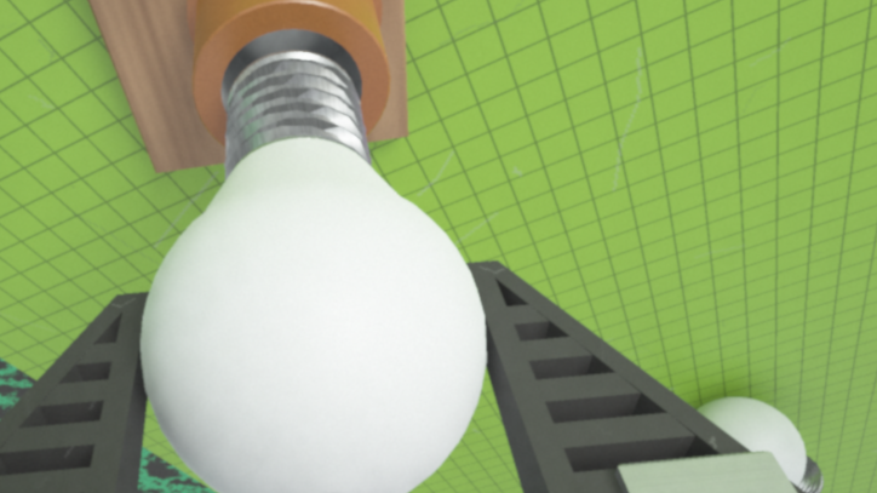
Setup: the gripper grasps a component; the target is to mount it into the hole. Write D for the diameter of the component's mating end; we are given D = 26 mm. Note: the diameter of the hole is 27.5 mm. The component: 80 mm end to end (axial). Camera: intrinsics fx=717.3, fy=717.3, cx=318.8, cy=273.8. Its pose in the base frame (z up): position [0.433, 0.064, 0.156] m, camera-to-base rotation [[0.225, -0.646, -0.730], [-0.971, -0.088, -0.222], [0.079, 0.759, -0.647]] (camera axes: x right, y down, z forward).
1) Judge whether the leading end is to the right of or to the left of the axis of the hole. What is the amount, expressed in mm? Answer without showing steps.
0 mm
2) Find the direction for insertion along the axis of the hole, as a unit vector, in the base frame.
[0.00, 0.00, -1.00]
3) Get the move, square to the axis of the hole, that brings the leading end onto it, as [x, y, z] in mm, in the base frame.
[0.8, 0.1, 0.0]
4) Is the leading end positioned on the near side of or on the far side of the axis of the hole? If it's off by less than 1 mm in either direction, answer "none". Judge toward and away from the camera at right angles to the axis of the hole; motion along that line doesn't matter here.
none
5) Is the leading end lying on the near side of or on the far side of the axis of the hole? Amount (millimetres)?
far side, 1 mm
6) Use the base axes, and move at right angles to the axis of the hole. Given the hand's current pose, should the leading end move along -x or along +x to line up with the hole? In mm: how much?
+x, 1 mm
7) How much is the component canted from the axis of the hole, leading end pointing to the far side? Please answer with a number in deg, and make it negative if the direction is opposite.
0
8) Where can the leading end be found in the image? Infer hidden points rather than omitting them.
[292, 105]
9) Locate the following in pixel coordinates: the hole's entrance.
[292, 93]
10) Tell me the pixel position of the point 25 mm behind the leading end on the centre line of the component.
[300, 194]
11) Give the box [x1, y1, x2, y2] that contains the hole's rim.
[221, 29, 362, 148]
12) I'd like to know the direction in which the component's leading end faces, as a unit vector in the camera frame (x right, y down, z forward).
[-0.08, -0.76, 0.64]
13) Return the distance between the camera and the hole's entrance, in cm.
14.4 cm
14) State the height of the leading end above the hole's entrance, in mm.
3 mm
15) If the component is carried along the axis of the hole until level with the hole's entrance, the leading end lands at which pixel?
[291, 96]
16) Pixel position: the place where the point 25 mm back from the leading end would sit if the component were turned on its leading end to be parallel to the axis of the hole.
[300, 194]
